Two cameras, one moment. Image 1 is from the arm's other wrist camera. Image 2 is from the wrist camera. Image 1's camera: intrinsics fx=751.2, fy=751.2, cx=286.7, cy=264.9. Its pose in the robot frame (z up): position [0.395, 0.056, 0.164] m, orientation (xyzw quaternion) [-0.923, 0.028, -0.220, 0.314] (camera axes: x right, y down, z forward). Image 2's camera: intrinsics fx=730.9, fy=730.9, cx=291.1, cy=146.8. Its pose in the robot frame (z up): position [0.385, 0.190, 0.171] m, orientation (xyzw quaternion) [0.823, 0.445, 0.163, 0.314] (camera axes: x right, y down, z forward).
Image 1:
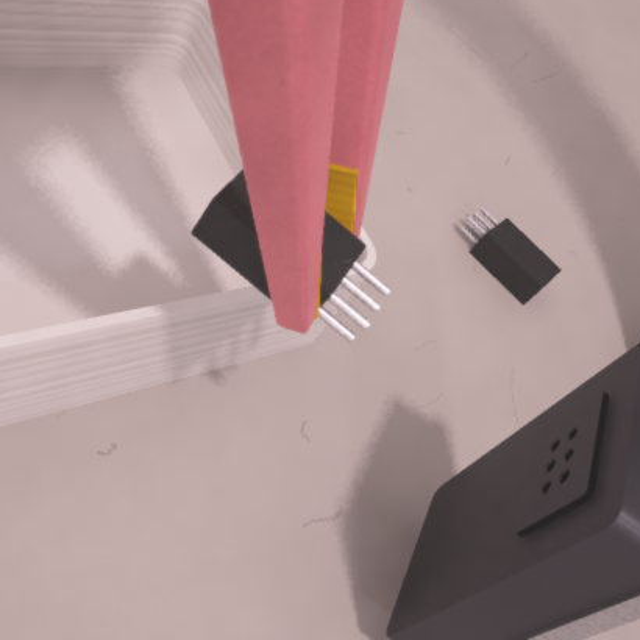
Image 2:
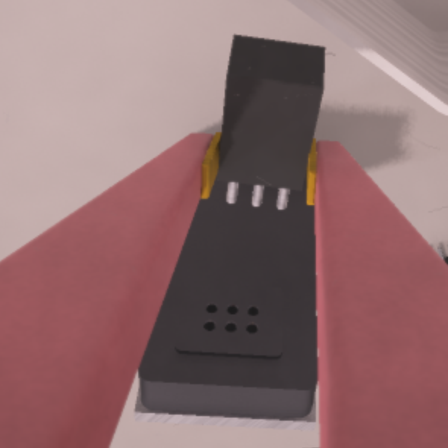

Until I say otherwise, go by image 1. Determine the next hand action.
Swing the held connector's rear end 5° toward the bottom of the picture, pivoting on its tip. Shift the held connector 2 mm toward the bottom of the picture and 3 mm toward the viewer. Then guide it straight in.
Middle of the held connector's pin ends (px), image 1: (370, 315)
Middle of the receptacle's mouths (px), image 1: (558, 460)
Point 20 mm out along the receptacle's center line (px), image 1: (467, 397)
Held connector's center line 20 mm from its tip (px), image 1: (288, 246)
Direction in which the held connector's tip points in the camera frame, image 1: [0.77, 0.64, 0.01]
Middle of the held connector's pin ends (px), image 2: (257, 193)
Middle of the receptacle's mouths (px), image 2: (231, 317)
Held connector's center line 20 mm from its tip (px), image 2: (268, 124)
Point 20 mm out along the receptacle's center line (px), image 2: (234, 265)
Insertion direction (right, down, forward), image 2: [-0.09, 0.75, 0.66]
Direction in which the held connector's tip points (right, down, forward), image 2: [-0.13, 0.68, 0.72]
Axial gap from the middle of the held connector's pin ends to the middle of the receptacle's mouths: 43 mm
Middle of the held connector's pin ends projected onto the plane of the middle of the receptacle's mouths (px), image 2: (247, 317)
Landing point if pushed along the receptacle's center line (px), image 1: (560, 445)
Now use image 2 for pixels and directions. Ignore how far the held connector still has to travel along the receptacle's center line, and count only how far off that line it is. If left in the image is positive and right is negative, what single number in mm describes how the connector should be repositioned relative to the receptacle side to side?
+4 mm
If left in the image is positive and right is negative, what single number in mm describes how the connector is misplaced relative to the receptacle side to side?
-4 mm
